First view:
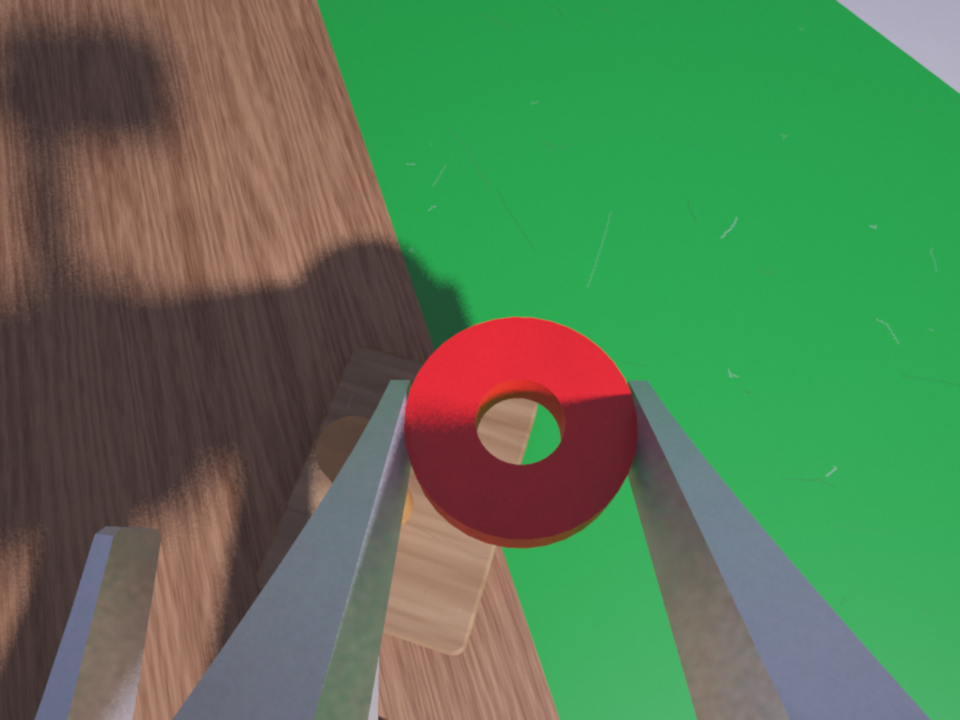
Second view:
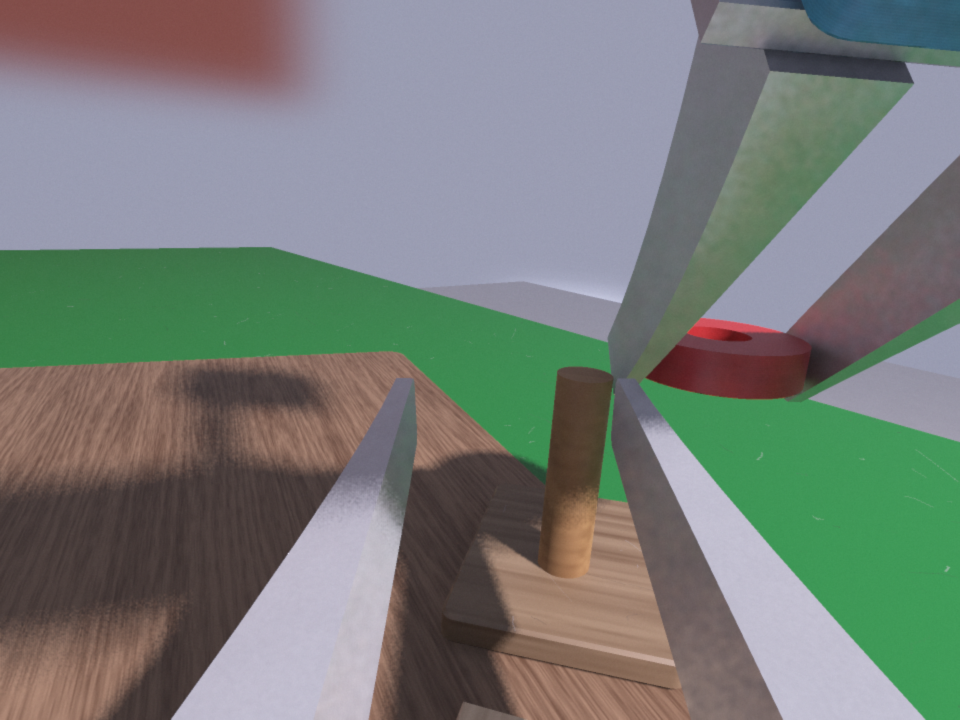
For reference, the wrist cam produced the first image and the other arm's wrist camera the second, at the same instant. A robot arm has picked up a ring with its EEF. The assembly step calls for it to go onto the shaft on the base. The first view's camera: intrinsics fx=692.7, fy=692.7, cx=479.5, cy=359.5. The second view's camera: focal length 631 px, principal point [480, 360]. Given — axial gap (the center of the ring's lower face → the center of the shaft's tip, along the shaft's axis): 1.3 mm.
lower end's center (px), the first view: [518, 437]
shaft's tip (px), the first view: [350, 449]
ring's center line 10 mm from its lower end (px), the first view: [520, 422]
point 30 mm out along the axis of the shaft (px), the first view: [318, 401]
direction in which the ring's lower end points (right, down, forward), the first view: [0.02, 0.40, 0.92]
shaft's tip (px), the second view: [585, 374]
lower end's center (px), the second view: [710, 372]
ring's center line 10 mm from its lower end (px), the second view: [716, 337]
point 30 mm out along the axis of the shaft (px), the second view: [598, 262]
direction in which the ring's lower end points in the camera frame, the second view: [-0.06, 0.96, 0.26]
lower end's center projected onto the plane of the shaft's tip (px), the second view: [710, 377]
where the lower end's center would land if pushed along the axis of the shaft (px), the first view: [518, 439]
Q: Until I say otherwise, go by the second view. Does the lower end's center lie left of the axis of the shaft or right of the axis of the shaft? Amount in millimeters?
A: right, 32.7 mm
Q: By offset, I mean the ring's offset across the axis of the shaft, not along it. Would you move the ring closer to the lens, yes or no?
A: Yes
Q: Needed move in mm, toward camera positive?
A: 15.0 mm
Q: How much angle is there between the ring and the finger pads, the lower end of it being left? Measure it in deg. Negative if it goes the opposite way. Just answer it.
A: -0.2
